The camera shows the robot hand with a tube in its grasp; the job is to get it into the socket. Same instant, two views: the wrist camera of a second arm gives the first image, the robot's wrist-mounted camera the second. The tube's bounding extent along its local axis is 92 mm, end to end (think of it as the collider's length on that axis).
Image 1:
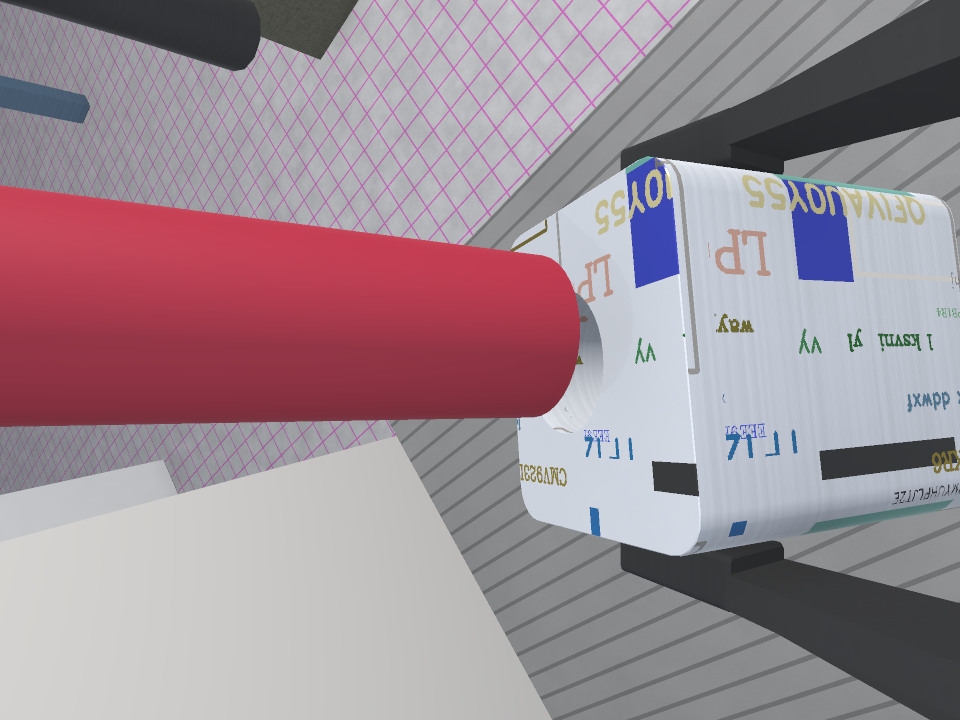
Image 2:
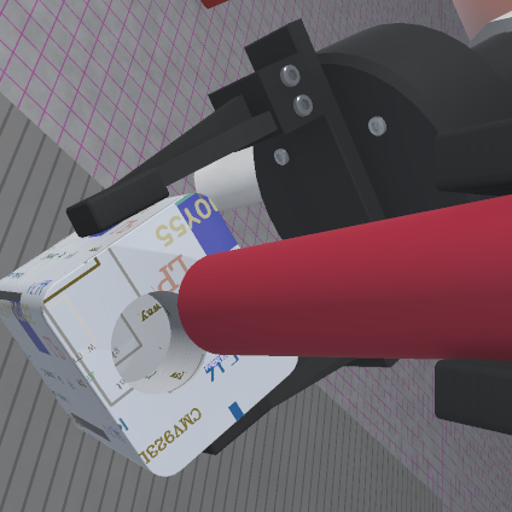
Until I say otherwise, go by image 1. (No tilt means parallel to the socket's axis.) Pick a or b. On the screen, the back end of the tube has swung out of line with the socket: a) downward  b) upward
b
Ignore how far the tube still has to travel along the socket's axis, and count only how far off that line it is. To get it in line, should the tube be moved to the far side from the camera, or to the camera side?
To the far side from the camera, 11 mm.
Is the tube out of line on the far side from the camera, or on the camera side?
On the camera side, 11 mm.
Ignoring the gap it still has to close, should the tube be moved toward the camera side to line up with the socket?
No
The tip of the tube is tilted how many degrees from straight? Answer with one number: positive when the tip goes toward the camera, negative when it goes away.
-5°
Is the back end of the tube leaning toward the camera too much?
Yes
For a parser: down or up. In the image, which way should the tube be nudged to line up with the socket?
down
